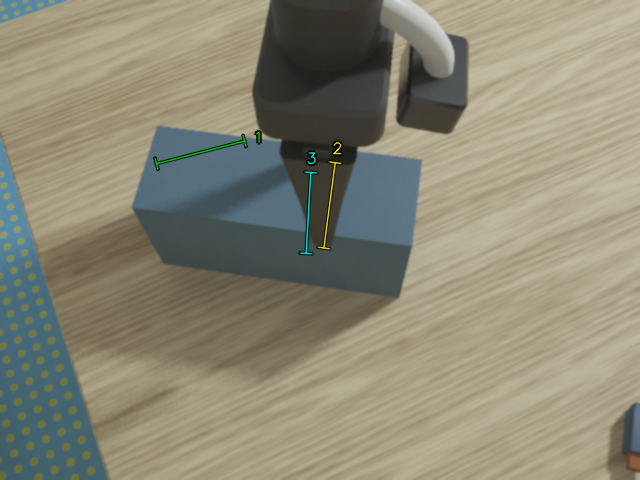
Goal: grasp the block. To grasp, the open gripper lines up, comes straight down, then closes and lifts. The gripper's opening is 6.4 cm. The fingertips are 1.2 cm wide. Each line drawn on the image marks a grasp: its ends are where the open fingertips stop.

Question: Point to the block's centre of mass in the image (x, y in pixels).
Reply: (283, 215)

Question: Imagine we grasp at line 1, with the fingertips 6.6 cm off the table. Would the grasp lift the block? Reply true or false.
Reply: false
